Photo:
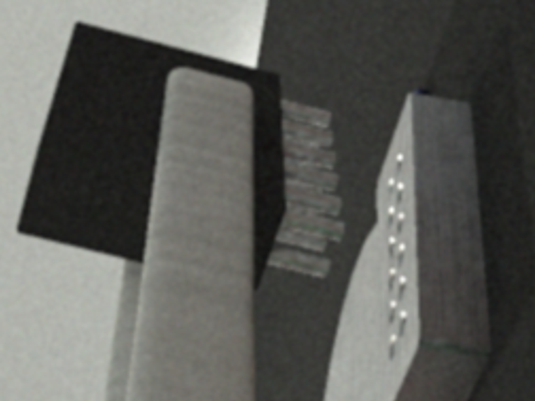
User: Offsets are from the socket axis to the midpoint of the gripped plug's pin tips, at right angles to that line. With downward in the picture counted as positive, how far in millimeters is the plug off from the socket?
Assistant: -6.4 mm
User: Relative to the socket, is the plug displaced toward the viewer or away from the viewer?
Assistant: Toward the viewer
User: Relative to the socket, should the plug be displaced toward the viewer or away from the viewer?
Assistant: Away from the viewer
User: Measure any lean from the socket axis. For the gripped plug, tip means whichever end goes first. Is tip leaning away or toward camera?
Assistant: away
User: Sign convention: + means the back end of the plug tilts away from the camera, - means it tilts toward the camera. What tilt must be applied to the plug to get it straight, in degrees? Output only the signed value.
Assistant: +4
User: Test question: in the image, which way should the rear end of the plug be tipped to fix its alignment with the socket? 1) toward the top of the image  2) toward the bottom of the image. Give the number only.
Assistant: 2
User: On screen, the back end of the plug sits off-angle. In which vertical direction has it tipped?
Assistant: Up
